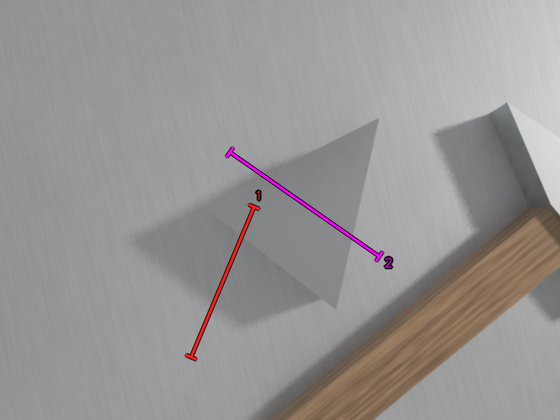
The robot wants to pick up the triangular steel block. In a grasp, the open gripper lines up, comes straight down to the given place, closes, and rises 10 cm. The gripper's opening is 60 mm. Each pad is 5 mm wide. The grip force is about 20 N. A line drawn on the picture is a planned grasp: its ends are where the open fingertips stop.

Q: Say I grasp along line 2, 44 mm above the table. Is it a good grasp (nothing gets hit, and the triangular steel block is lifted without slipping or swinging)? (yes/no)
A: no
